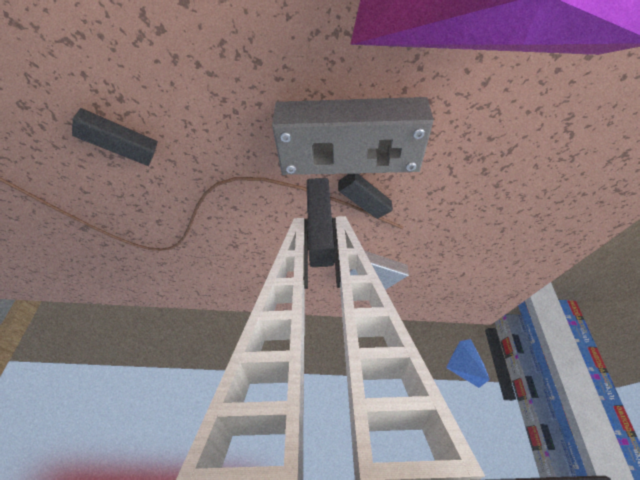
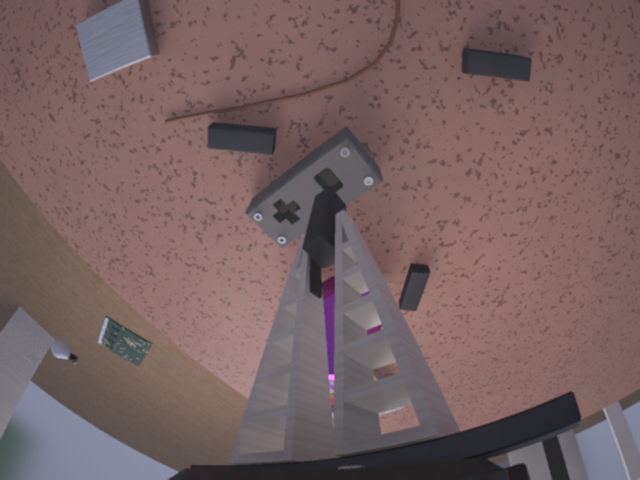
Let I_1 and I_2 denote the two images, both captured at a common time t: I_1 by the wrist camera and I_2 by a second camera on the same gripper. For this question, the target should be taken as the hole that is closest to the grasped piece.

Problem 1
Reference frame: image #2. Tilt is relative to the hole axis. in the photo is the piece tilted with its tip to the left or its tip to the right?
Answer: right
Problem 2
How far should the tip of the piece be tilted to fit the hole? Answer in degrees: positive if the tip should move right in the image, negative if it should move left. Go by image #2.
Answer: -3°
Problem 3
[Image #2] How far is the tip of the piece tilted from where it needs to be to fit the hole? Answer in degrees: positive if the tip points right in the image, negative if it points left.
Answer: +3°
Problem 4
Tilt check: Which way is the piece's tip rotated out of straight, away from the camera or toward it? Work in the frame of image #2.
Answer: The tip is rotated 2° toward the camera.
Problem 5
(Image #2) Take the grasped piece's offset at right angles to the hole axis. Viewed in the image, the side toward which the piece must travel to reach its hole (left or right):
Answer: Left
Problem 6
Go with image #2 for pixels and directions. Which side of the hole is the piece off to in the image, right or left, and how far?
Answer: Right, 1.6 mm
